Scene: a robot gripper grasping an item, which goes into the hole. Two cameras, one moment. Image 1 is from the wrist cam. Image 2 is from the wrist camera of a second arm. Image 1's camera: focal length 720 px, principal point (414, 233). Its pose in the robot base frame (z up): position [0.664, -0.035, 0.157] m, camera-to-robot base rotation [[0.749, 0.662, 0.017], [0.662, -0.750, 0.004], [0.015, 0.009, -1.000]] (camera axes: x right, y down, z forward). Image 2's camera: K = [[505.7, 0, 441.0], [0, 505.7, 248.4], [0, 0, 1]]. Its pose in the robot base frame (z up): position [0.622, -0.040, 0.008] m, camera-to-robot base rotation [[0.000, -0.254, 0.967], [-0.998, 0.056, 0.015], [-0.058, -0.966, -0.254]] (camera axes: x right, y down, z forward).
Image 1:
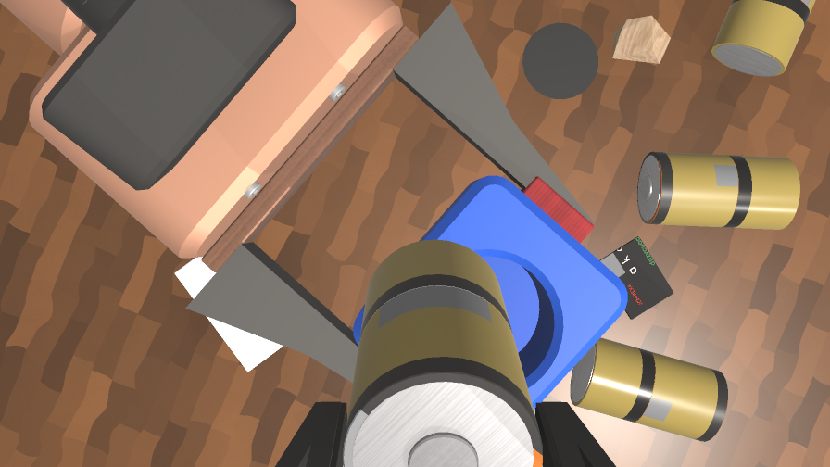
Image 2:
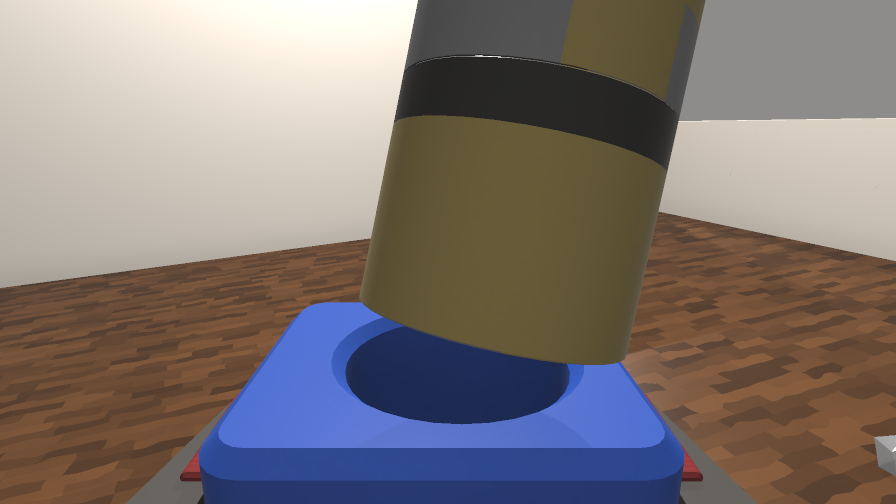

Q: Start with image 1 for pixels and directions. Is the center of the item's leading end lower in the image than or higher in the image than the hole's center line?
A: higher
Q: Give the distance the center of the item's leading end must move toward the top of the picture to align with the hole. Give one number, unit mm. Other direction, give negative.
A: -7.6
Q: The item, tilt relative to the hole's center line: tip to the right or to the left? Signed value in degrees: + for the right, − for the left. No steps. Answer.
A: -1.2
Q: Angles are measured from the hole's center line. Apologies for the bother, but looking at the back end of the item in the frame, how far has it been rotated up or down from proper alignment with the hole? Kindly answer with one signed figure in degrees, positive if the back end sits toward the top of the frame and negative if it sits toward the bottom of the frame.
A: -16.6°
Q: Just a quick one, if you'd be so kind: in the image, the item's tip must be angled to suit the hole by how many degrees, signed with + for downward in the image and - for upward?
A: +16.6°
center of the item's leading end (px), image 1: (433, 302)
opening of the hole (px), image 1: (487, 325)
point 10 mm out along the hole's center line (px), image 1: (490, 332)
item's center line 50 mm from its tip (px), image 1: (440, 421)
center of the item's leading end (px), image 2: (489, 322)
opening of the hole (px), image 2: (456, 351)
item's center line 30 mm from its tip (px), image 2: (538, 85)
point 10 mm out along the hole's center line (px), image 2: (457, 293)
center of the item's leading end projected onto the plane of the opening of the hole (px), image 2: (486, 404)
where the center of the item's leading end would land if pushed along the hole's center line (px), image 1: (433, 295)
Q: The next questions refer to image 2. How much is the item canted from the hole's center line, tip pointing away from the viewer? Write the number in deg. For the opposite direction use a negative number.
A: -12.8
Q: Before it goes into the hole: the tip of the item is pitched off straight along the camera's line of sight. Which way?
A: Toward the lens
